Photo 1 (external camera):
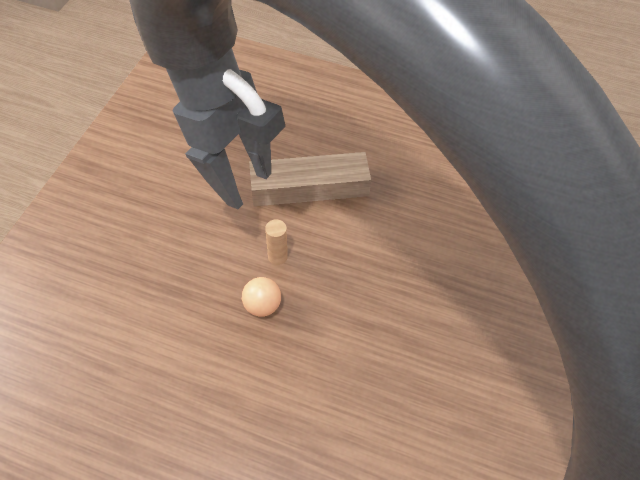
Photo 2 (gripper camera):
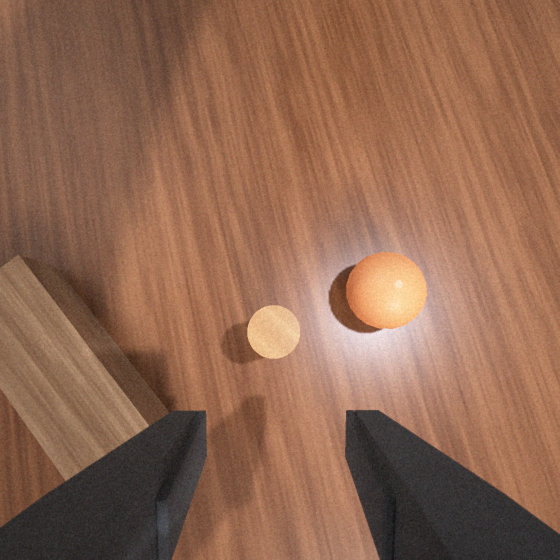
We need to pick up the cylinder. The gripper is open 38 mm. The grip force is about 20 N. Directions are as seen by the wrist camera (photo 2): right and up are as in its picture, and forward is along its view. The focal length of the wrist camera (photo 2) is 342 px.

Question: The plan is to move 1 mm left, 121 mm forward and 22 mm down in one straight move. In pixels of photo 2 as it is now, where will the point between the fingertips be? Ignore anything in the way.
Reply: (276, 382)

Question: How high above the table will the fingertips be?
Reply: -21 mm

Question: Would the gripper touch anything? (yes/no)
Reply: yes

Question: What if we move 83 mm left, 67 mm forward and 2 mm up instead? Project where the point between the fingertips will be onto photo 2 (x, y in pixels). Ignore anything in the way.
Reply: (100, 365)

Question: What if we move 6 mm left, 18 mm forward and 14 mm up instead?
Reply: (257, 366)

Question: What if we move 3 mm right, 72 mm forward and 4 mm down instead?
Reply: (283, 374)
